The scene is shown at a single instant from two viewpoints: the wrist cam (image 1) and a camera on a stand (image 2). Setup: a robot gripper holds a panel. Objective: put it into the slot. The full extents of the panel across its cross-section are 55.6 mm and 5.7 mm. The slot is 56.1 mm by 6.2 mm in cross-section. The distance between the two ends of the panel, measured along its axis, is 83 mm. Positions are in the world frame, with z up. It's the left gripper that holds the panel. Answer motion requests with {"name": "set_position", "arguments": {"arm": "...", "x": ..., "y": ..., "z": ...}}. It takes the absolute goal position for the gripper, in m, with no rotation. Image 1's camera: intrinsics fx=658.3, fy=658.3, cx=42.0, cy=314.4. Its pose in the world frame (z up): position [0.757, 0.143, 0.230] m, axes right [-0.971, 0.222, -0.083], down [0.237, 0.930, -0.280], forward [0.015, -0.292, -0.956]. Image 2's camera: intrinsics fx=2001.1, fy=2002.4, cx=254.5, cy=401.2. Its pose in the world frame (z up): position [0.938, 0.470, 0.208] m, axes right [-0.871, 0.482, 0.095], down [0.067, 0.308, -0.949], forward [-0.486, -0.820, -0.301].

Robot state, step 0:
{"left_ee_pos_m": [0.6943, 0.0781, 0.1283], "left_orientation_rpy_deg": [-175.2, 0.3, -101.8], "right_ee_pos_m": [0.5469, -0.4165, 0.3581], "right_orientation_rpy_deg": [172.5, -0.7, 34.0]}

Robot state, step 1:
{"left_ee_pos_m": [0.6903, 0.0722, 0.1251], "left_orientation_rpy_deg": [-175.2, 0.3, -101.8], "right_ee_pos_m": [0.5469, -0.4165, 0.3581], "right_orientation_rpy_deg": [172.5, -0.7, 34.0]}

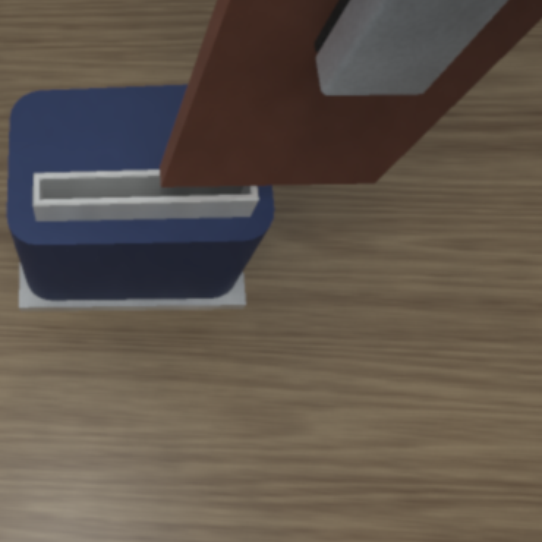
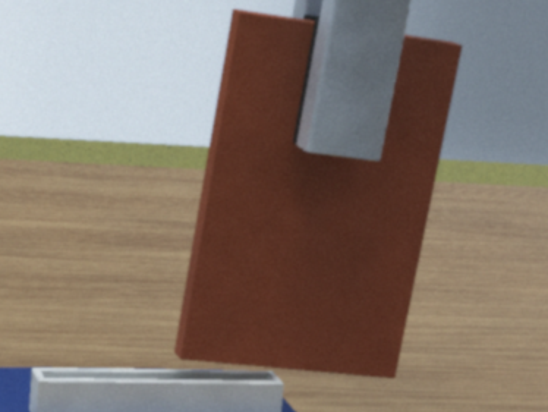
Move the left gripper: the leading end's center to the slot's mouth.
{"name": "set_position", "arguments": {"arm": "left", "x": 0.7211, "y": 0.0653, "z": 0.1226}}
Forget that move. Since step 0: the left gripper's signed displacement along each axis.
[-0.0040, -0.0059, -0.0032]
